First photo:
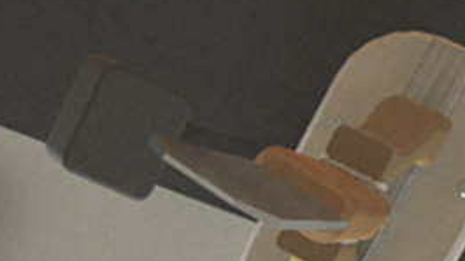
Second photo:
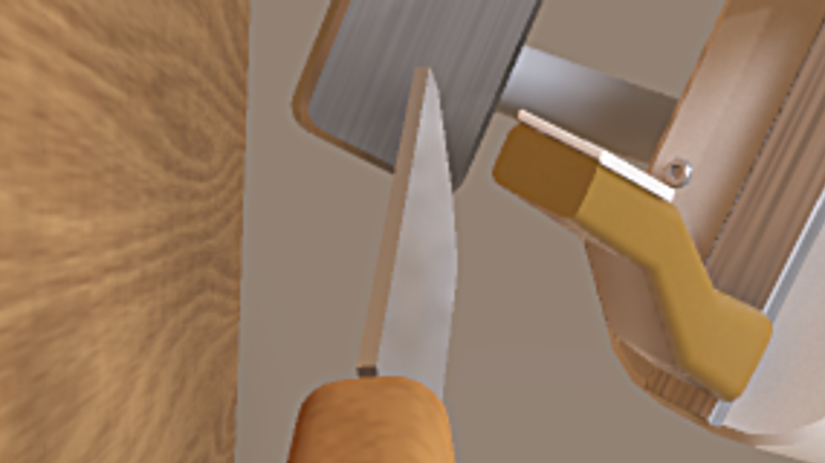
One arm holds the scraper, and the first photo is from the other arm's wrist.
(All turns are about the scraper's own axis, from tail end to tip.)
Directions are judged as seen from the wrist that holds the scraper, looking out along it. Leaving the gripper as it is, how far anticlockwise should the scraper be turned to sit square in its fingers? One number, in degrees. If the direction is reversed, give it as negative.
-6
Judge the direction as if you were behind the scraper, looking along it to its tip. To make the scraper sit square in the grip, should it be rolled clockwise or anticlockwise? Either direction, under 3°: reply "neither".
Clockwise
